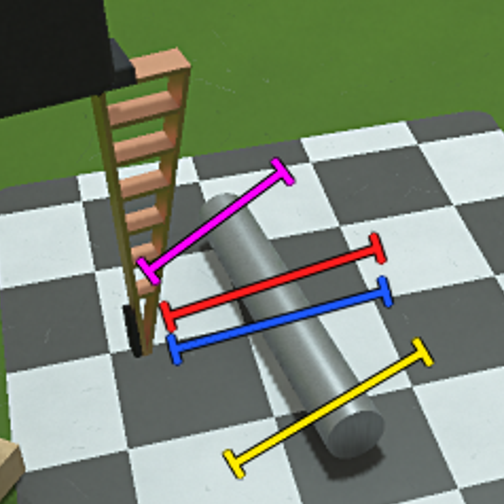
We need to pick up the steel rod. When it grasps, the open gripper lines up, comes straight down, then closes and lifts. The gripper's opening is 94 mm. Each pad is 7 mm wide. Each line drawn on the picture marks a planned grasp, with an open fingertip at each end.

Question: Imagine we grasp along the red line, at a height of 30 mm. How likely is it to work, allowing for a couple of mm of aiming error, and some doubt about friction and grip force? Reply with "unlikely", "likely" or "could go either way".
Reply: unlikely
